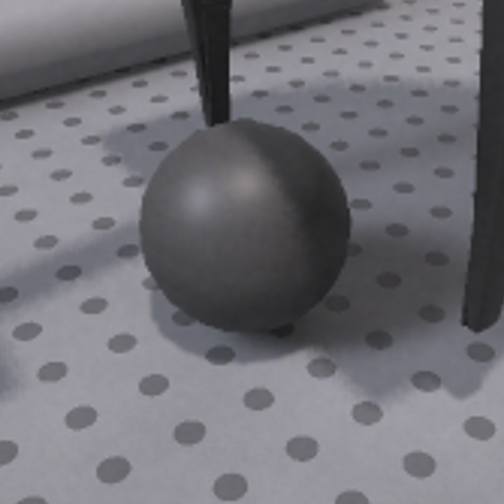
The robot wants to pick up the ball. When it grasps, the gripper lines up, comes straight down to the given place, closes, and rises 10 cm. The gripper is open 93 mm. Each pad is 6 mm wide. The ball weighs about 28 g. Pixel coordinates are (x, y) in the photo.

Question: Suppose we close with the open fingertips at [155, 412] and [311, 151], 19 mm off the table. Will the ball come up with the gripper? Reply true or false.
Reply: true
